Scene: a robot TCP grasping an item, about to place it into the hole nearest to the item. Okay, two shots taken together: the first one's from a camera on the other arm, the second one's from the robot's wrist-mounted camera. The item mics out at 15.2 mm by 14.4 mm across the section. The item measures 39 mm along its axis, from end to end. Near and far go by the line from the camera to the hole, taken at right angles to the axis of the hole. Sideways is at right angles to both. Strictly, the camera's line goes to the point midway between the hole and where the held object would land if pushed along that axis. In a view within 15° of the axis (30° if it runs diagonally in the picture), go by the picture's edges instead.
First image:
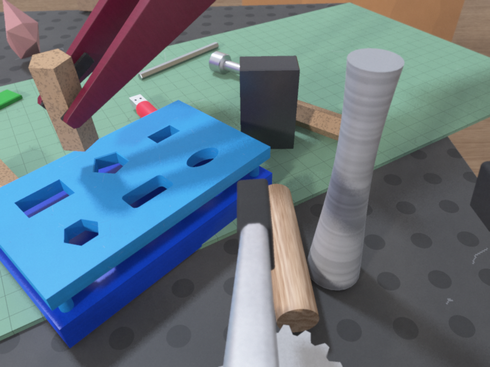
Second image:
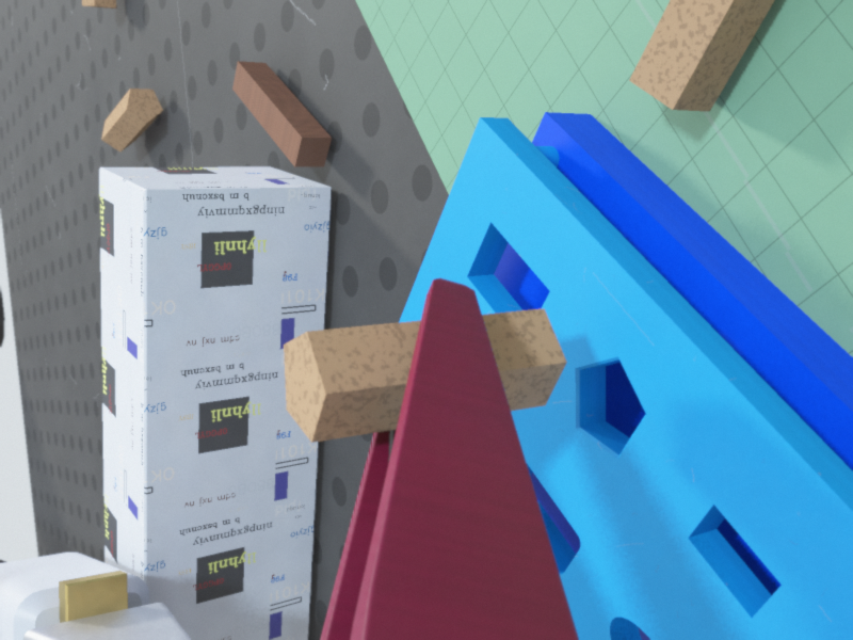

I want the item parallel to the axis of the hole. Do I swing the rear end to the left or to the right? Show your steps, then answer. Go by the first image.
Tip at (80, 141)
30 mm back along its center line: (57, 80)
If it were straight, that would be at (59, 77)
The difference has a component of 3.3 px to the left
At about 2.76 px/mm, that's 3.3 / 2.76 = 1.2 mm
Its rear end leans asin(1.2 / 30) = 2° that way, so its tip points to the right
Final answer: right
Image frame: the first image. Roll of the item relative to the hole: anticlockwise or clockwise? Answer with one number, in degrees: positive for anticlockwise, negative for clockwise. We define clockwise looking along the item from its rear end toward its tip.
0
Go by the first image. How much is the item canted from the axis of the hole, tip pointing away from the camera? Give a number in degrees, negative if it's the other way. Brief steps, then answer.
If it were straight, the item would be seen about 58° from end-on
It's seen about 54° from end-on
Its rear end leans 58 - 54 = 4° nearer to the camera, so its tip points further from the camera
Final answer: 4
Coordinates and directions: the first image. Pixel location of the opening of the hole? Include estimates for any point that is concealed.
(109, 162)
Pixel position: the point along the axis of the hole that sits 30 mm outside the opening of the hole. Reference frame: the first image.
(93, 105)
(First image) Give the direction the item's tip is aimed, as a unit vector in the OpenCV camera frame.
[0.02, 0.70, 0.71]
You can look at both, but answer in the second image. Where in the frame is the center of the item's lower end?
(535, 355)
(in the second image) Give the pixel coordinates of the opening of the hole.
(605, 405)
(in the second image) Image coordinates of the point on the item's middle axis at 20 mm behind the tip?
(424, 369)
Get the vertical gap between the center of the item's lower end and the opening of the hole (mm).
13.0
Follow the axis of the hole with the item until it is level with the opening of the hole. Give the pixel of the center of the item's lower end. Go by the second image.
(595, 346)
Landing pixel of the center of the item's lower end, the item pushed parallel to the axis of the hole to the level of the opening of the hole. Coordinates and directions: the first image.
(87, 164)
